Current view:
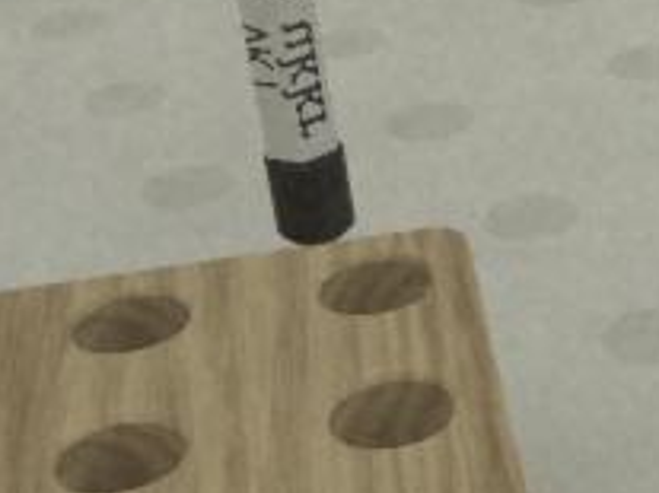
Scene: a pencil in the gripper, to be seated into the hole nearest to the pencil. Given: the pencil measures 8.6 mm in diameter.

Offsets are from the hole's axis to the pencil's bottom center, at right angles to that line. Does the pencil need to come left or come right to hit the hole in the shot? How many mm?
Right, 5 mm
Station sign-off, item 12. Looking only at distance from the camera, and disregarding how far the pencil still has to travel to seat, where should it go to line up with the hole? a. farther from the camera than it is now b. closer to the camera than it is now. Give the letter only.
b
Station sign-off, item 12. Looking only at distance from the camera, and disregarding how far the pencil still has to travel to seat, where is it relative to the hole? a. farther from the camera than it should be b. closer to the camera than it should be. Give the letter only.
a
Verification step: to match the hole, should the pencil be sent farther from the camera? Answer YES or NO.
NO
